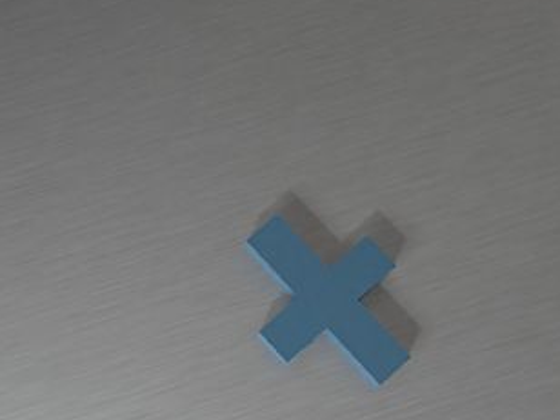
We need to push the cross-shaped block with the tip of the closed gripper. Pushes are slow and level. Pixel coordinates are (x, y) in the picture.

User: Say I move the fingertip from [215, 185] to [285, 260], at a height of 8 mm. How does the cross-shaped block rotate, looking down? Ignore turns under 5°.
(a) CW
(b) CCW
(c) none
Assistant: c
